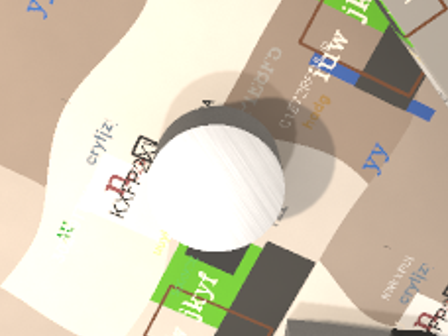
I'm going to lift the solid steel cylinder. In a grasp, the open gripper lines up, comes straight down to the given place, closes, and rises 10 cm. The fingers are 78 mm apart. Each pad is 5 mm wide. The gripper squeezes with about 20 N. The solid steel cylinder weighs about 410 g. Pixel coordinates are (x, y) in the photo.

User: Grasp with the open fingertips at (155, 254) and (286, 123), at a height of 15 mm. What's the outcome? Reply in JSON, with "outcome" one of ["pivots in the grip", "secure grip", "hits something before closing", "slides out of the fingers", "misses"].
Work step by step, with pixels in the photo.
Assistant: Way in: clear.
The fingers overlap it by 9 mm from their tips.
Width at the pads: 52 mm
Once gripped, the pads press on it head-on.
Weight: about 410 g
Center of mass: (216, 177), 4 mm horizontally from the middle of where it's gripped
The pads can hold that.
Answer: {"outcome": "secure grip"}
